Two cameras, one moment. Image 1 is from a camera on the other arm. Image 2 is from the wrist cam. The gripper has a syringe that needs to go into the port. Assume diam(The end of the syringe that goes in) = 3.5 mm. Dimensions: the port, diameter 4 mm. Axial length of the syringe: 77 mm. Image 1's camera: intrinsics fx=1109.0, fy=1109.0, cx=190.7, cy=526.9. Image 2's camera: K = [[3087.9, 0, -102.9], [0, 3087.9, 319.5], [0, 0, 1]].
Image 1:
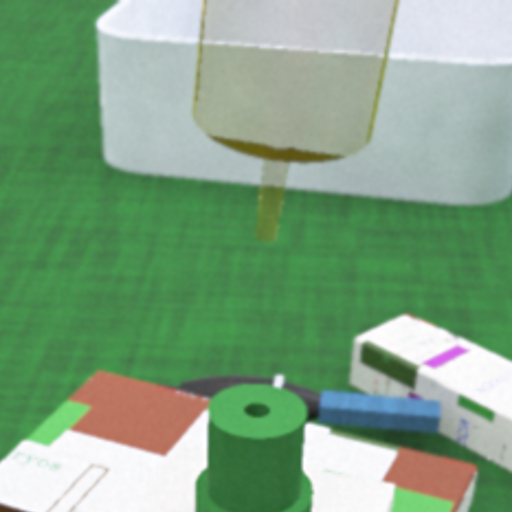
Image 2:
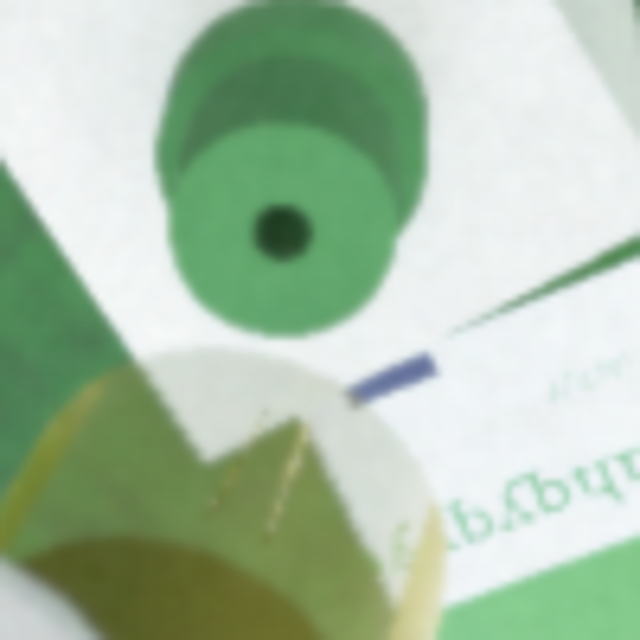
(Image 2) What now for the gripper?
Swing the syringe's rear end 8° right, pivoting on its tip. Move the syringe 1 mm left and 1 mm towards the camera. Then push it straight in.

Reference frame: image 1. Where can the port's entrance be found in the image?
(257, 410)

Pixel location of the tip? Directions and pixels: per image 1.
(265, 236)

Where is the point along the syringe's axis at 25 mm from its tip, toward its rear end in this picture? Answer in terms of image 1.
(292, 54)

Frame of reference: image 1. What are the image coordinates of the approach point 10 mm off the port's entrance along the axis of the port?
(259, 352)

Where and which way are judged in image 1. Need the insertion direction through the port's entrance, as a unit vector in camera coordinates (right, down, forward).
[0.00, 0.78, 0.62]

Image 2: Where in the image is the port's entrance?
(281, 233)

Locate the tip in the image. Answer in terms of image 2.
(285, 422)

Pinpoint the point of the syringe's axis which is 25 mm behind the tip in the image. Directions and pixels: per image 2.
(197, 619)

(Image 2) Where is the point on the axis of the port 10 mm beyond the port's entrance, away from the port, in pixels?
(275, 289)

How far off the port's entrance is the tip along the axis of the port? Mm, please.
27 mm

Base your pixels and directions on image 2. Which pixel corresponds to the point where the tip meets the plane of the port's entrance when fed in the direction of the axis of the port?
(302, 254)

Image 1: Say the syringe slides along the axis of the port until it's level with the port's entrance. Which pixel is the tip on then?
(258, 403)
